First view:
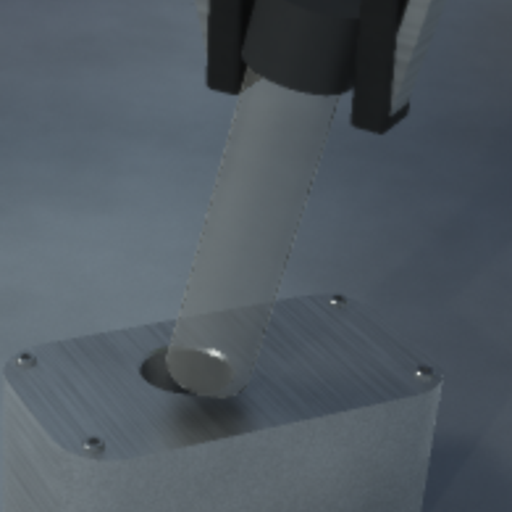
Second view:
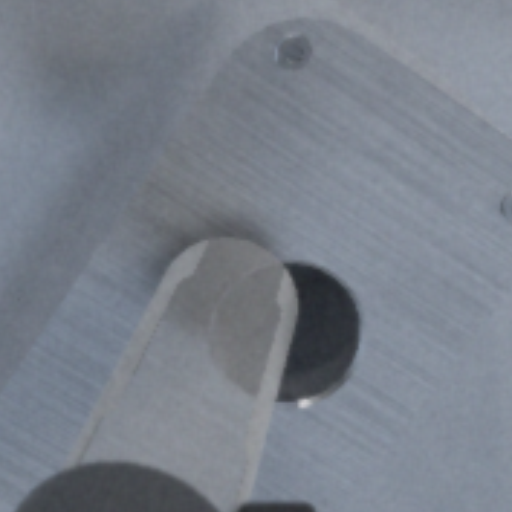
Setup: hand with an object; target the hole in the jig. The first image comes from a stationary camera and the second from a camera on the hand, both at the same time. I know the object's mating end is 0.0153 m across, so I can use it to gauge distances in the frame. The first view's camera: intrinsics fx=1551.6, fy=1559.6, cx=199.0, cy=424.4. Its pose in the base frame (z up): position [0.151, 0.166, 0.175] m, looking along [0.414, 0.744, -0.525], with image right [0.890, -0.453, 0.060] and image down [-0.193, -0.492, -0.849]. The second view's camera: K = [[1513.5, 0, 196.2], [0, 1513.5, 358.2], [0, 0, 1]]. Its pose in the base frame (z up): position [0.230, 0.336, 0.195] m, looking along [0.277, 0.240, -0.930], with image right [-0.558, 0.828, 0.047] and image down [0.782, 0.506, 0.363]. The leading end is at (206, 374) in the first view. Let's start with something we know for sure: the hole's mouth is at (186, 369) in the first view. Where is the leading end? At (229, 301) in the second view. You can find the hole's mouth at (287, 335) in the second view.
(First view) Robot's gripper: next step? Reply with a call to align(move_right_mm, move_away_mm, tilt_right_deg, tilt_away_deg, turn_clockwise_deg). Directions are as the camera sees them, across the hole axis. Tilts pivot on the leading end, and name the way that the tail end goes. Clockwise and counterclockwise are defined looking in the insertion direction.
align(-3.6, 8.1, -10, 5, 0)
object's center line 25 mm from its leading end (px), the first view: (241, 256)
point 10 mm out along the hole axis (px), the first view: (190, 320)
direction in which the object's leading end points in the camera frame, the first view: [-0.24, 0.78, 0.58]
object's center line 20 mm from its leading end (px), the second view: (202, 369)
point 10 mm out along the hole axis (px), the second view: (296, 368)
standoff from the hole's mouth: 4 mm
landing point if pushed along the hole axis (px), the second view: (227, 290)
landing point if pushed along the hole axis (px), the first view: (205, 392)
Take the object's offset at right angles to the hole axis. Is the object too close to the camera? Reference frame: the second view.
Yes.
